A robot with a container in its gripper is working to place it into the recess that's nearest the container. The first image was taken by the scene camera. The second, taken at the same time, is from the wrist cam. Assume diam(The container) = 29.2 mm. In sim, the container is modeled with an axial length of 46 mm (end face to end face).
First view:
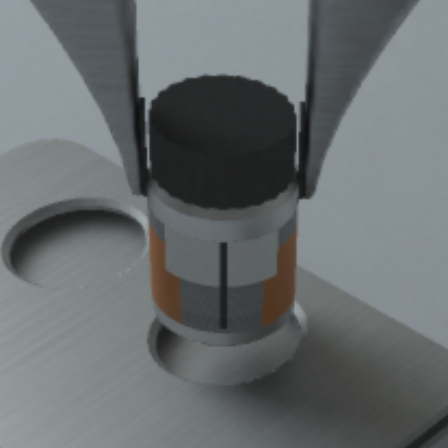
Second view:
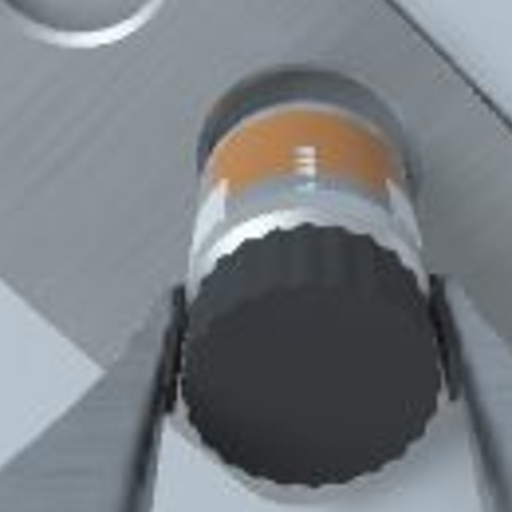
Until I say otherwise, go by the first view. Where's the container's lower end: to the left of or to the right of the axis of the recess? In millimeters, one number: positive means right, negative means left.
0
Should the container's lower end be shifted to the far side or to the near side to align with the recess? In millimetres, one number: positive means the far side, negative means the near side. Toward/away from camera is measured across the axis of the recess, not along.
0
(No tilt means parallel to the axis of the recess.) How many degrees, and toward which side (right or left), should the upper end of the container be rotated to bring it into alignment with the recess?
7° to the left
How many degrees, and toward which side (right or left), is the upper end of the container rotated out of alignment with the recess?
7° to the right
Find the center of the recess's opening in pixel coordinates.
(227, 332)
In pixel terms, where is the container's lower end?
(223, 307)
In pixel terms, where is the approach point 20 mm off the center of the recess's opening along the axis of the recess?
(215, 255)
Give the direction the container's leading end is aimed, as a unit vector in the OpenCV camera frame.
[-0.09, 0.70, 0.71]
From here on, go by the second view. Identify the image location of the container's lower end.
(303, 191)
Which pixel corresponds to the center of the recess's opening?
(308, 168)
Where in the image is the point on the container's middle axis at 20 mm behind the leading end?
(306, 264)
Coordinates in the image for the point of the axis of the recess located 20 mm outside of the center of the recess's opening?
(294, 236)
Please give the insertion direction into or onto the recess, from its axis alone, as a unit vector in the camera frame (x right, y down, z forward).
[0.15, -0.32, 0.94]
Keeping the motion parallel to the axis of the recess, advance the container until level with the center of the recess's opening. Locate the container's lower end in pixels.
(308, 169)
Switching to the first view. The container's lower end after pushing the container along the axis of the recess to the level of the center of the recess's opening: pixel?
(227, 332)
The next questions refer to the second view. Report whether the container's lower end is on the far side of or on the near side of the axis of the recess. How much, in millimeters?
0 mm
